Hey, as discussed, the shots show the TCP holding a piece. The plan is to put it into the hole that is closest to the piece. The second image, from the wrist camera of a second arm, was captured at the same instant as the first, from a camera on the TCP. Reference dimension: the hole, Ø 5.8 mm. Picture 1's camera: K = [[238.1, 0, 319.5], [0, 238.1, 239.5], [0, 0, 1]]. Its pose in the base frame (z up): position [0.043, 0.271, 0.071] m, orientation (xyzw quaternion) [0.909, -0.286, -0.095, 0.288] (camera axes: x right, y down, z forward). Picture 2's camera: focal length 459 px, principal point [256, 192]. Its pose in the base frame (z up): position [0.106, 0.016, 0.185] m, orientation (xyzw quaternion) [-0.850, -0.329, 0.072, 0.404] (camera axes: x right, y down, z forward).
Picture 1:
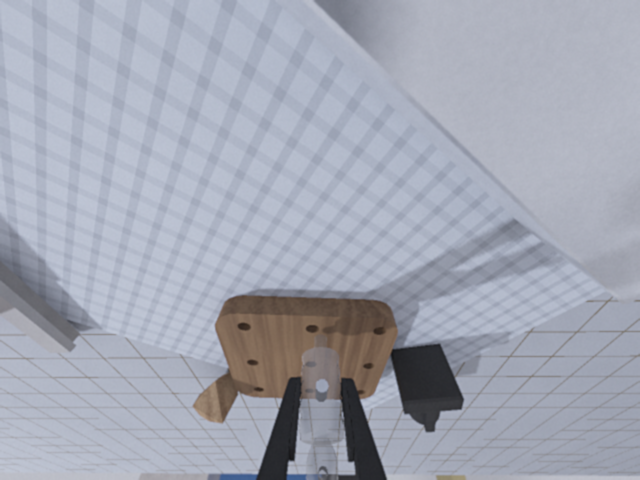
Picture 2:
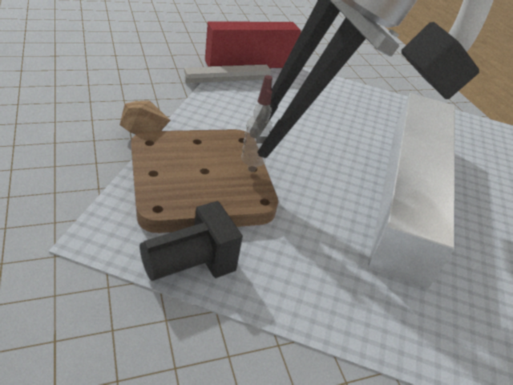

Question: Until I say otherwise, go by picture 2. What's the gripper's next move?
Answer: Move the piece 0.0008 m right and 0.0040 m to the far side. Then guide it straight in.
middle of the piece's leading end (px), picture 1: [320, 337]
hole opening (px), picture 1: [312, 328]
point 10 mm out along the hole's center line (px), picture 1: [311, 351]
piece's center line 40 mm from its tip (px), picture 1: [322, 464]
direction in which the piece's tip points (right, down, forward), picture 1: [-0.01, -0.58, 0.81]
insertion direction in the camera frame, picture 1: [0.01, -0.58, 0.82]
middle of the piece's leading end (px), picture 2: [251, 169]
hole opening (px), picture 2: [252, 169]
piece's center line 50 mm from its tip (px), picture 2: [264, 97]
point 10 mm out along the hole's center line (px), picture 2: [255, 156]
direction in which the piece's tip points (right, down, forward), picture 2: [-0.15, 0.72, 0.68]
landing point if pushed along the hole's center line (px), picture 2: [250, 173]
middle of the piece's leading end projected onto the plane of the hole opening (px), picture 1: [320, 332]
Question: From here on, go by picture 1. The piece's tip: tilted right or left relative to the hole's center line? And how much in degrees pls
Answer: left, 1 deg
